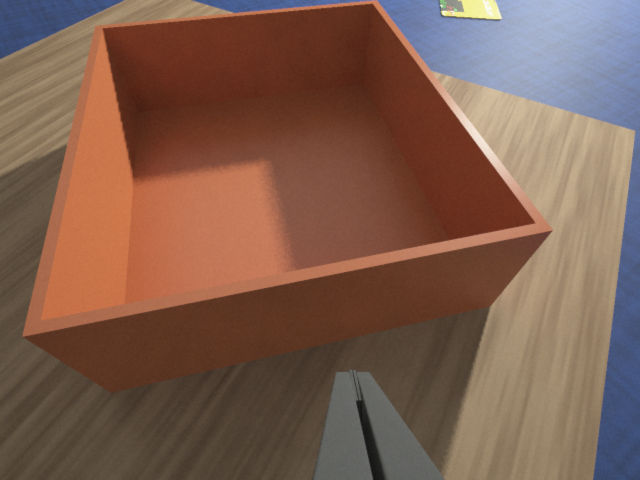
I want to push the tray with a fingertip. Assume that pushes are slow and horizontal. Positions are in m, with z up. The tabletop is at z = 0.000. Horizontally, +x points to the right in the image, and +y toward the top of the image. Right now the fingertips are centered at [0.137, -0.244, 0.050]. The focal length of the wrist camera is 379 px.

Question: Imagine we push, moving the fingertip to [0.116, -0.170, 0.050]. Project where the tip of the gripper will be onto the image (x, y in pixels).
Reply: [290, 189]

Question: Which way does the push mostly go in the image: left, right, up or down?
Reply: up

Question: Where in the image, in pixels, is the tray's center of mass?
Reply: [275, 166]

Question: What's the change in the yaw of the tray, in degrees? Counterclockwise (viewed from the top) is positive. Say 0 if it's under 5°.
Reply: 0

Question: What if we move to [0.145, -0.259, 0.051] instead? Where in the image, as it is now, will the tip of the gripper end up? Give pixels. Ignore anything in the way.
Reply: [390, 445]

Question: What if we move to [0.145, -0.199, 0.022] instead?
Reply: [360, 292]
